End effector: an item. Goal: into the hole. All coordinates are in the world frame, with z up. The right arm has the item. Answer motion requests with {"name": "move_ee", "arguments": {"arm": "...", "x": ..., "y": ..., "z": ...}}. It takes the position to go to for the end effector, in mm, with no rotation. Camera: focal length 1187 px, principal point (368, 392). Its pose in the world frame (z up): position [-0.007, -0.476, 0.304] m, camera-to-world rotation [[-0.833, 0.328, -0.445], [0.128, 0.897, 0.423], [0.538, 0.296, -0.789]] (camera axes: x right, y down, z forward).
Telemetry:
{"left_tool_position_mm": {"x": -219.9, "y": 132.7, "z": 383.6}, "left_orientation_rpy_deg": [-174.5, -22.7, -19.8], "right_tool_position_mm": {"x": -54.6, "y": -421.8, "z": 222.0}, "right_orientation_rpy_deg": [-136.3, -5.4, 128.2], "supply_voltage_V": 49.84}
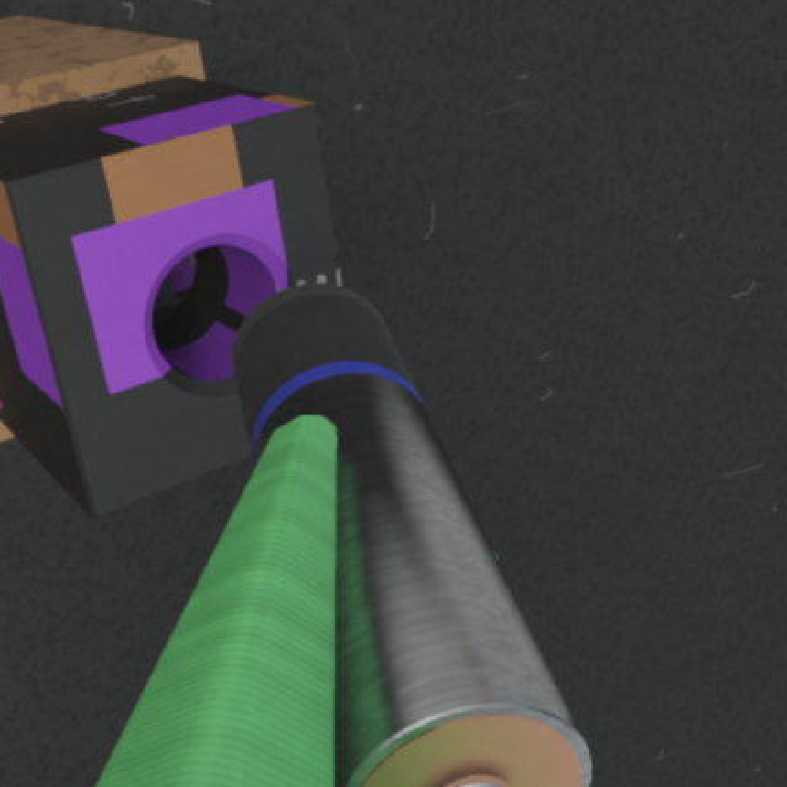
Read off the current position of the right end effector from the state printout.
{"x": -54.6, "y": -421.8, "z": 222.0}
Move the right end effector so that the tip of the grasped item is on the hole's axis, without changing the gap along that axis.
{"name": "move_ee", "arguments": {"arm": "right", "x": -61.3, "y": -413.6, "z": 222.0}}
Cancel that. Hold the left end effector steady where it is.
{"name": "move_ee", "arguments": {"arm": "left", "x": -219.9, "y": 132.7, "z": 383.6}}
